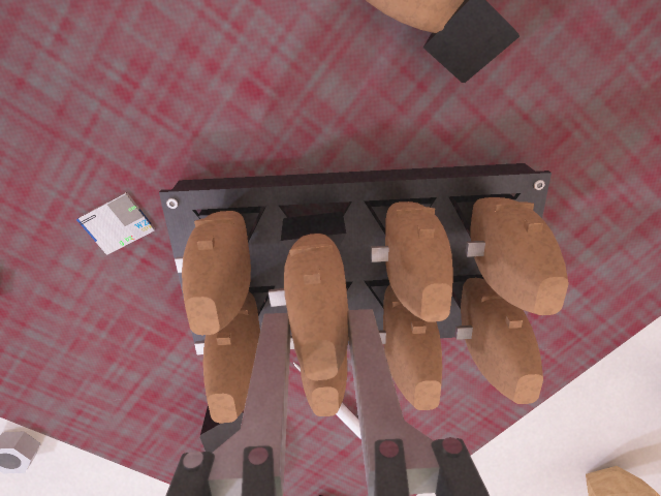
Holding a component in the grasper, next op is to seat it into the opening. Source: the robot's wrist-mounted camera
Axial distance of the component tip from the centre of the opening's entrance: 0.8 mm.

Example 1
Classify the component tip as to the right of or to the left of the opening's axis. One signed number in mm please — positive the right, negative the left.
-0.8
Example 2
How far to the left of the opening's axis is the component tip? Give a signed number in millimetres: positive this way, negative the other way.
+0.8
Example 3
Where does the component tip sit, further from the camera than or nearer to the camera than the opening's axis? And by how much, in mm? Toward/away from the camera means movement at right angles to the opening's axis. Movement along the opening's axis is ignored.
3.1 mm further
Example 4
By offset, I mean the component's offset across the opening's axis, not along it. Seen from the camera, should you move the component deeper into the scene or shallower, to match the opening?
Shallower
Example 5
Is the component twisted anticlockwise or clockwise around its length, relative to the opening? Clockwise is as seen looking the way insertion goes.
anticlockwise
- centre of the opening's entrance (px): [316, 222]
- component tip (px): [314, 229]
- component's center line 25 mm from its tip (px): [315, 254]
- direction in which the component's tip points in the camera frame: [-0.05, -0.48, 0.88]
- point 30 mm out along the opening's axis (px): [317, 252]
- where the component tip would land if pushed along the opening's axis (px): [314, 228]
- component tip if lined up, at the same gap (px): [316, 223]
